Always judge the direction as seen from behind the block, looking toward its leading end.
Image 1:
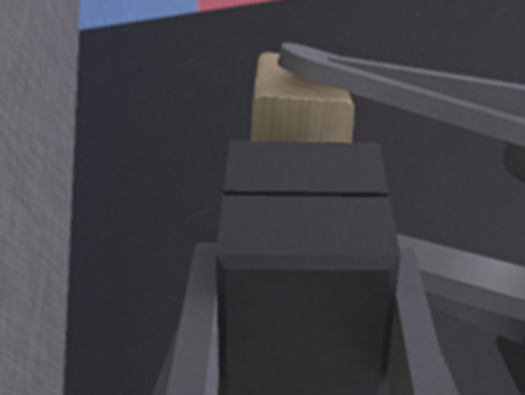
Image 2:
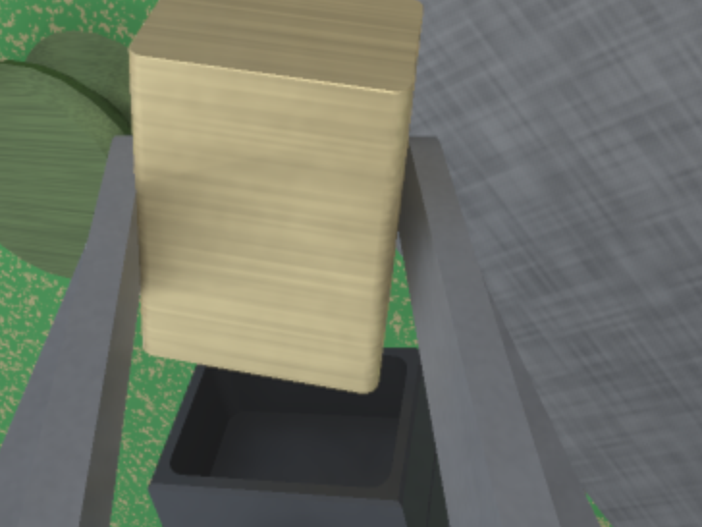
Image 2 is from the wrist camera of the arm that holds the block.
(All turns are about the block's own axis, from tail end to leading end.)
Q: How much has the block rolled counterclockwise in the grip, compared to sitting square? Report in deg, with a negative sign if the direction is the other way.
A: -13
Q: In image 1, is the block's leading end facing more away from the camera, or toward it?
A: toward
